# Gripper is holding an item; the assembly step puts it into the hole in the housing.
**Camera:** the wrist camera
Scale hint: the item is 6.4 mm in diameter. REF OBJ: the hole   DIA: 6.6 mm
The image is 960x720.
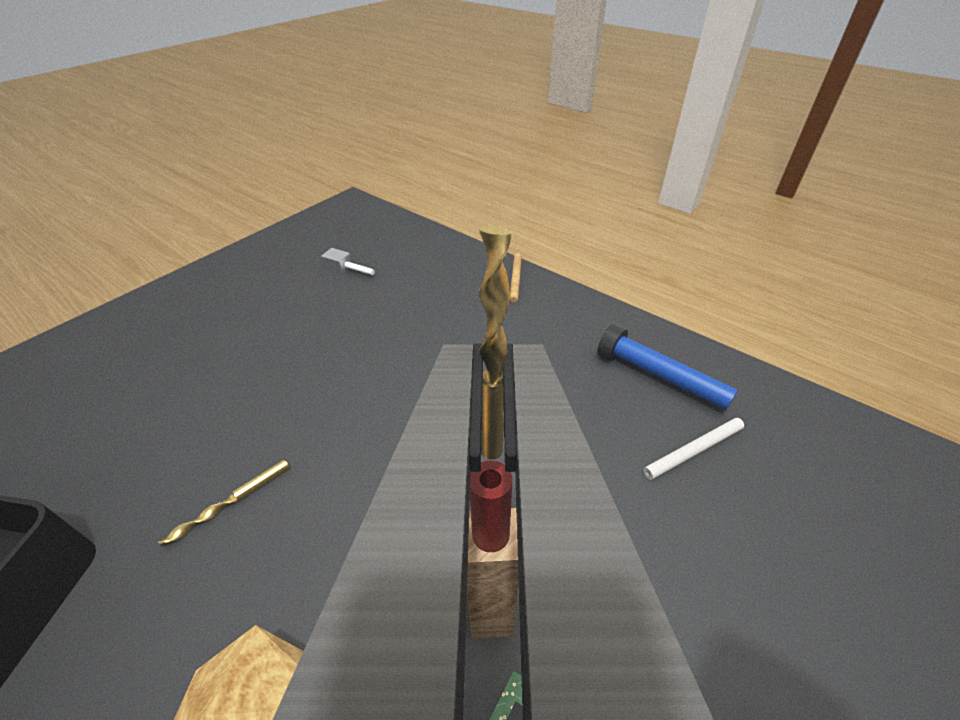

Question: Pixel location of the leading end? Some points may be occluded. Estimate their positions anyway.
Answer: (491, 451)
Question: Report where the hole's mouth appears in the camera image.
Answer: (490, 478)
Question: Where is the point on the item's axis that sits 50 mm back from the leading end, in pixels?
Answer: (493, 316)
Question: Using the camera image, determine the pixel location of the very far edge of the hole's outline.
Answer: (490, 469)
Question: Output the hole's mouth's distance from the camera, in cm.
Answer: 15.1 cm
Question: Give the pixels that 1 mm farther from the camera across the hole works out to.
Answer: 2.9
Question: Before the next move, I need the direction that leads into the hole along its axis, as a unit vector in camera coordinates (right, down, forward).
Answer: [0.00, 0.70, 0.72]
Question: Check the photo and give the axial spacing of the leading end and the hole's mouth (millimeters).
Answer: 10 mm
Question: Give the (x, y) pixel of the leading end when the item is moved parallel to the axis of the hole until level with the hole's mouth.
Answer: (491, 471)
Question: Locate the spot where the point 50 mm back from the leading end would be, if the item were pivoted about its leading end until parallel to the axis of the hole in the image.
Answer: (491, 316)
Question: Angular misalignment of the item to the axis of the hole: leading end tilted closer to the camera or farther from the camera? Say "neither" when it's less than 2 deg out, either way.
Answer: neither
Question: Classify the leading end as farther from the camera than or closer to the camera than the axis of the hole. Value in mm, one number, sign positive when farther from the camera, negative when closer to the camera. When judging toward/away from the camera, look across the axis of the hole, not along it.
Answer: 3
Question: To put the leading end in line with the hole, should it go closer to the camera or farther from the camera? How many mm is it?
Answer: Closer, 3 mm
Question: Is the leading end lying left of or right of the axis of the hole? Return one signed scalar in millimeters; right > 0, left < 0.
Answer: 0
